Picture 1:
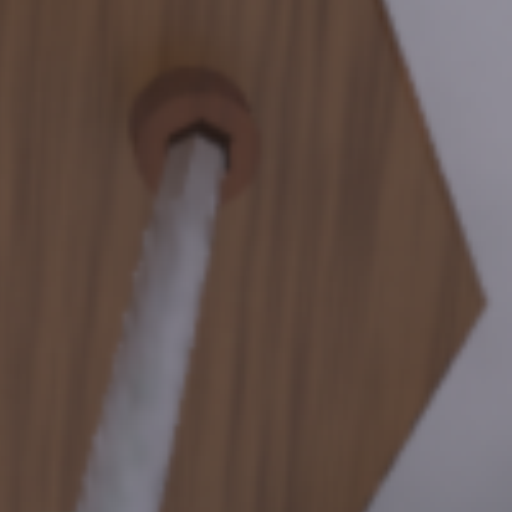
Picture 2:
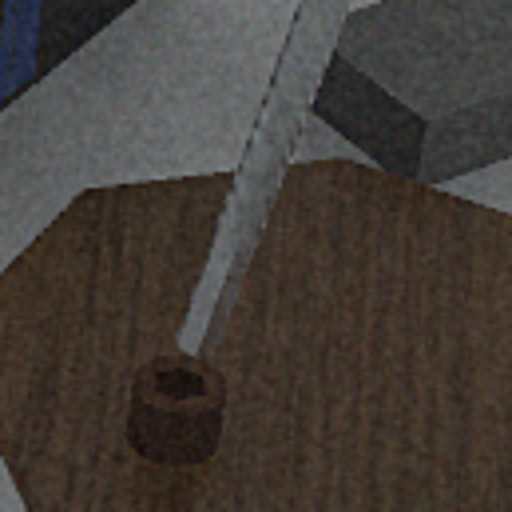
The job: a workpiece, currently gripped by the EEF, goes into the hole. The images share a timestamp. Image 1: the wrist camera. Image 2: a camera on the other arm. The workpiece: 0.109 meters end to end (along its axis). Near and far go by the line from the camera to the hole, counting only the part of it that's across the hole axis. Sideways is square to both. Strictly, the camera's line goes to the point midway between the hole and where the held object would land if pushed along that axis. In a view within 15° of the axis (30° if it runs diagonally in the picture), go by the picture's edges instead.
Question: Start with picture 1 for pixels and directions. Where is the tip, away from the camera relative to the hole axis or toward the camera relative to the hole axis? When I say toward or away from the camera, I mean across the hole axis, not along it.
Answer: toward
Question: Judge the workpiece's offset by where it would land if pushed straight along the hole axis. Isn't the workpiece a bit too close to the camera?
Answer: Yes
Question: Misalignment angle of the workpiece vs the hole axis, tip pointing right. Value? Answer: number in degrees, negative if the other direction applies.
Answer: 10
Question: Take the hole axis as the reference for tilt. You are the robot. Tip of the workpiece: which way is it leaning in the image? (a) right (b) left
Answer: a
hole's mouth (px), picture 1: x=198, y=152
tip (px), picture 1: x=195, y=161
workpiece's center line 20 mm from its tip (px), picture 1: x=164, y=304
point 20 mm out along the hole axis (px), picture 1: x=242, y=285
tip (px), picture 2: x=195, y=346
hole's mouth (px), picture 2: x=180, y=384
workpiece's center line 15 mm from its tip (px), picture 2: x=257, y=181
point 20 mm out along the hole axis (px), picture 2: x=211, y=160
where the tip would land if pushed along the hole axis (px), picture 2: x=188, y=392
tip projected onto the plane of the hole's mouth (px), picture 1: x=187, y=136
